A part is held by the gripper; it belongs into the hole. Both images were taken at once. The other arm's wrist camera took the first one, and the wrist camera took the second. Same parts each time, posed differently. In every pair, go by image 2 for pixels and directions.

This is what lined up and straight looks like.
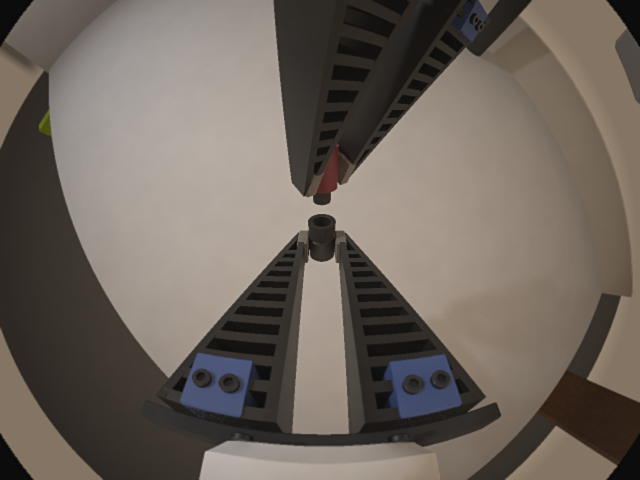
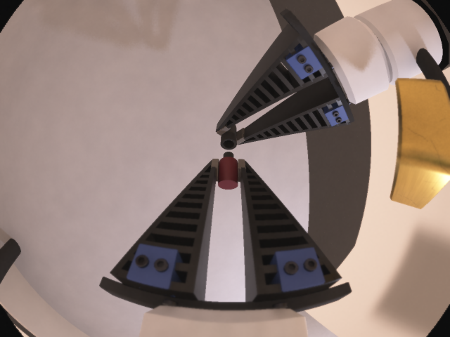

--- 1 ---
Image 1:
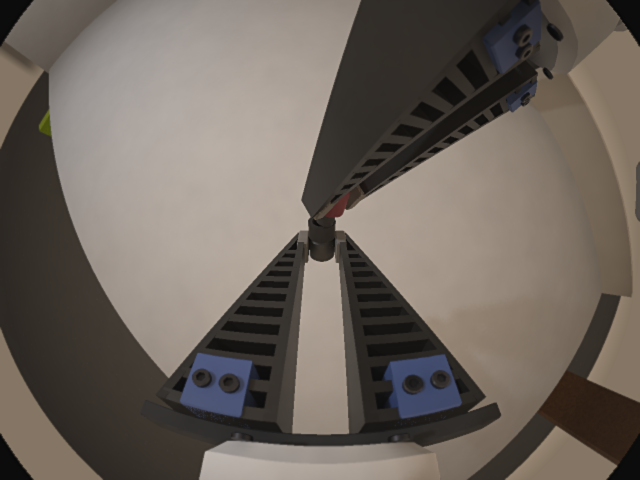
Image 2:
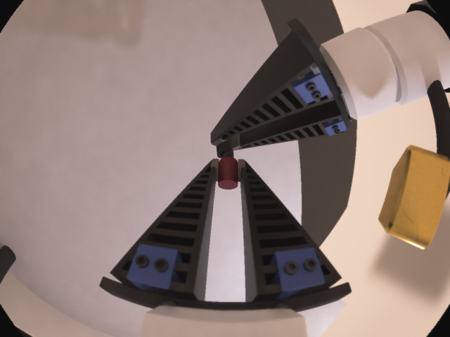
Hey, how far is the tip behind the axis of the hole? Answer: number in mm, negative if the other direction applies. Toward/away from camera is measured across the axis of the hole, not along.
-5.0
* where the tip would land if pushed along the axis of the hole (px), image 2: [228, 151]

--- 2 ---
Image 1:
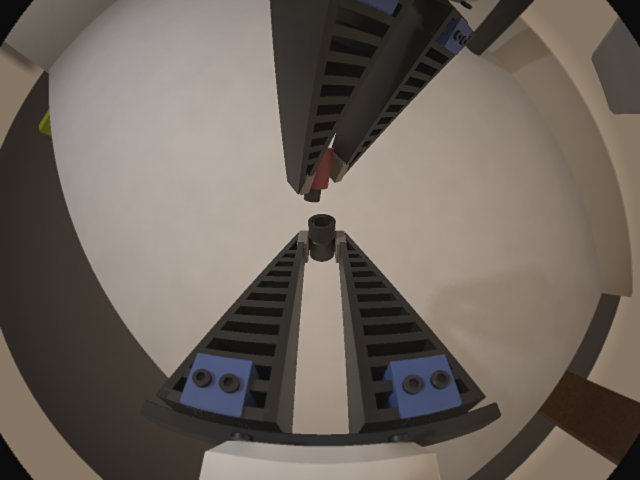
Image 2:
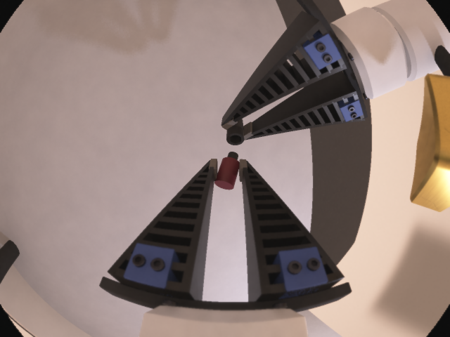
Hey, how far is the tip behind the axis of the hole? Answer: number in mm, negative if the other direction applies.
+10.7
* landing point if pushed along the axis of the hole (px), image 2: [233, 147]

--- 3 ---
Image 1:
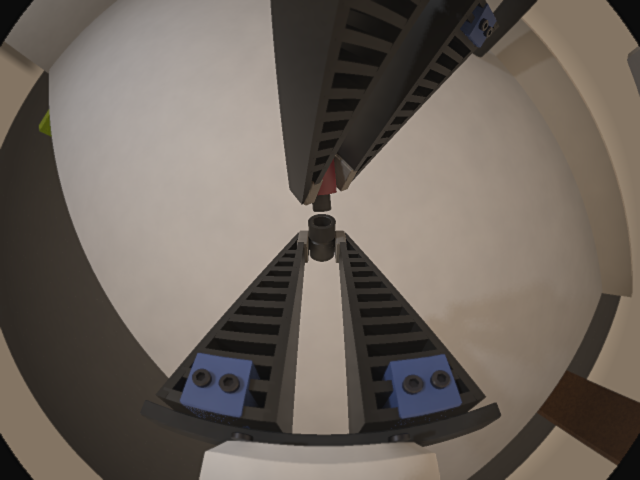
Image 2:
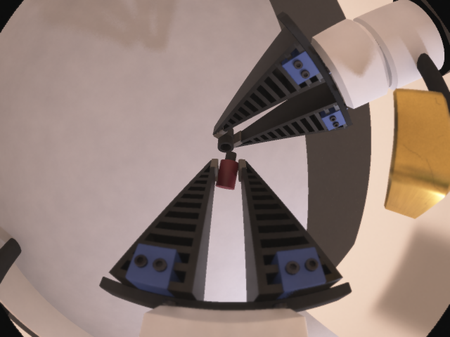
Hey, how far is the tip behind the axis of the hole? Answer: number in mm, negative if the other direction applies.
-6.7
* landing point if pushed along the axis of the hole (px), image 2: [231, 143]
